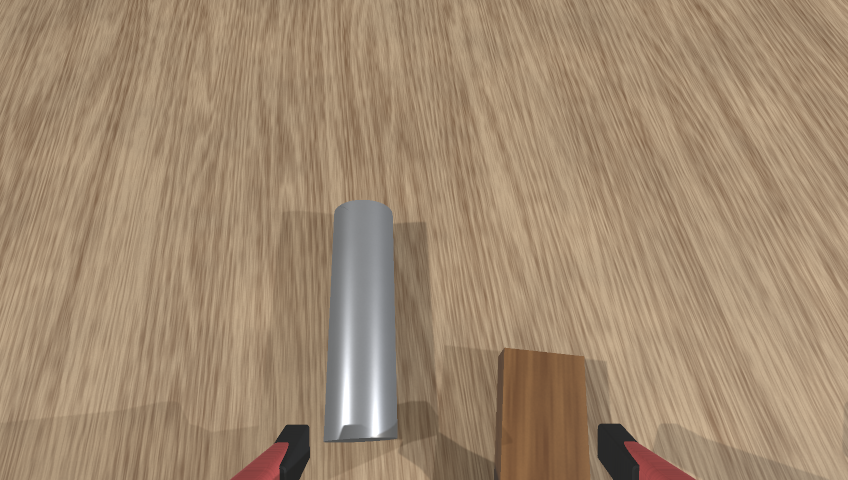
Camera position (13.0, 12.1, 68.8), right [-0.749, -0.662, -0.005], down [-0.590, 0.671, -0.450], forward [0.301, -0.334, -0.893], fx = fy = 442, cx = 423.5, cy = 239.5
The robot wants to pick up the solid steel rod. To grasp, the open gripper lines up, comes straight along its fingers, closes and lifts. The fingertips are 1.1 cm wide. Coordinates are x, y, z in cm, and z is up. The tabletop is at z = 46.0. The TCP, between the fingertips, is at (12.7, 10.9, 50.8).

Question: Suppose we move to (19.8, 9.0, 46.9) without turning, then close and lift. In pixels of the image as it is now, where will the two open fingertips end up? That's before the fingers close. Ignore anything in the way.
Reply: (260, 313) and (467, 312)

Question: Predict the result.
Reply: It's held firmly, and lifts cleanly.

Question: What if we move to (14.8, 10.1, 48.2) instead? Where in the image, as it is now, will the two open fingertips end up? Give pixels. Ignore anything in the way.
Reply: (304, 395) and (544, 395)

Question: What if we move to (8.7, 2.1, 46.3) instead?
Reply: (516, 358) and (728, 358)
